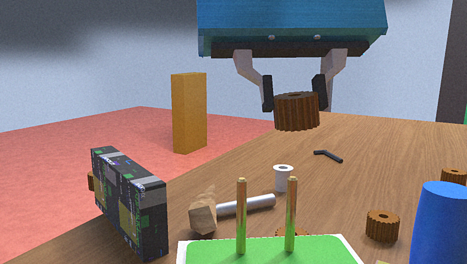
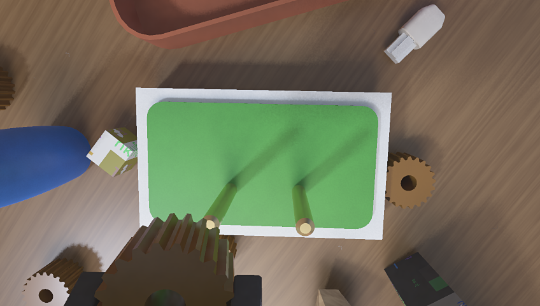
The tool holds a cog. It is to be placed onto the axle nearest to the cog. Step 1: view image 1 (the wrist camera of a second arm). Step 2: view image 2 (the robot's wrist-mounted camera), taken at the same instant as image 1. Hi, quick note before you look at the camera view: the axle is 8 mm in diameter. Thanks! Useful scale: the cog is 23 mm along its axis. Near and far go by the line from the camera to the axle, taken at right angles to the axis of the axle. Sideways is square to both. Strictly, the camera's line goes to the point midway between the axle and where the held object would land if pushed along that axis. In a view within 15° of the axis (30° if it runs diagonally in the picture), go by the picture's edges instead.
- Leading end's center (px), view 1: (297, 125)
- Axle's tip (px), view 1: (292, 176)
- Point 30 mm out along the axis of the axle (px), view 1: (294, 139)
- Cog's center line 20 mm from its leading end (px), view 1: (294, 99)
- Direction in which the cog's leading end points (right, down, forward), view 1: [0.12, 0.96, 0.24]
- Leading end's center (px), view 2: (179, 265)
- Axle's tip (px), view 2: (209, 225)
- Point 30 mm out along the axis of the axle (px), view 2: (191, 255)
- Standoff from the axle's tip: 41.2 mm
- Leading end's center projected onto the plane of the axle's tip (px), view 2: (206, 221)
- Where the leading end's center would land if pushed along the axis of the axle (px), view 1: (294, 177)
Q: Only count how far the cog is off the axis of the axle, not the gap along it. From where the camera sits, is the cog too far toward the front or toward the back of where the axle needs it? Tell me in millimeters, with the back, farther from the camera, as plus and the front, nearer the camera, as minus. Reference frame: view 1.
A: -1.2 mm
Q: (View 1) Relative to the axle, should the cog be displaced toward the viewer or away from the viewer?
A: Away from the viewer
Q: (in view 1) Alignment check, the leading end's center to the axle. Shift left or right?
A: Left
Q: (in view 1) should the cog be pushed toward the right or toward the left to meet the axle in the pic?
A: toward the left
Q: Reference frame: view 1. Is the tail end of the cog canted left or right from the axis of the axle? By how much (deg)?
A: Left, 7°
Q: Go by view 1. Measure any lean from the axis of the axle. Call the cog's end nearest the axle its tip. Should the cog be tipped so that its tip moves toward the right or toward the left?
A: Its tip should move toward the left.
